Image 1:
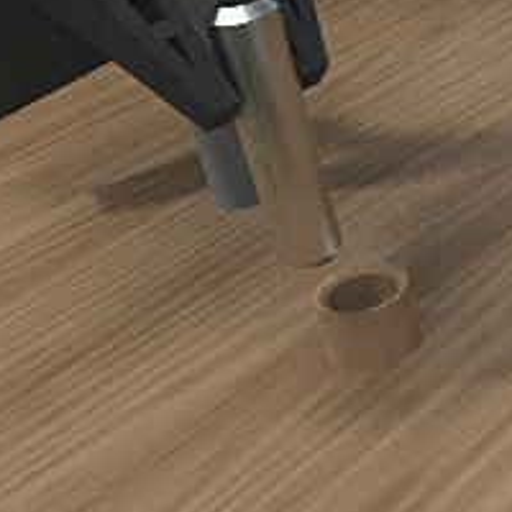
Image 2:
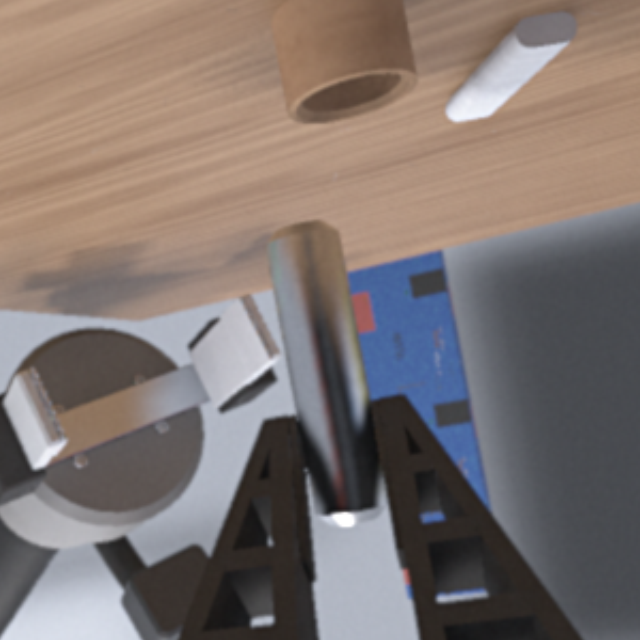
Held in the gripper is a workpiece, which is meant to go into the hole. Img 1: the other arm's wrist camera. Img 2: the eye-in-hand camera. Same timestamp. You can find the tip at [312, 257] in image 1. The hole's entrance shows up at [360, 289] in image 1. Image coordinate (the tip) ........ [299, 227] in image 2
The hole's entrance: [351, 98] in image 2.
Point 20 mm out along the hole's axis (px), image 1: [336, 199]
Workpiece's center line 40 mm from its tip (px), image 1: [251, 45]
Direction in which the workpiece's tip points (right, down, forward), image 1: [0.18, 0.86, 0.48]
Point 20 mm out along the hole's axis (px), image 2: [377, 231]
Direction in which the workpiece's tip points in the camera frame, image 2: [-0.19, -0.98, -0.01]
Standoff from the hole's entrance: 15 mm
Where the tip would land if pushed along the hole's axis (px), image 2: [281, 132]
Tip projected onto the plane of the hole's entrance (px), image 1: [333, 328]
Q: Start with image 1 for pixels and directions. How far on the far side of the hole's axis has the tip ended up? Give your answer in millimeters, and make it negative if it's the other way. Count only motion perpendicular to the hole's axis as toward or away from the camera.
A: -12
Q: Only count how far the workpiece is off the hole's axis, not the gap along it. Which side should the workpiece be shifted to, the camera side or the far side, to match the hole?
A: The far side, 12 mm.
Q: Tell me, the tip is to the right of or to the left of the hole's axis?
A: Left
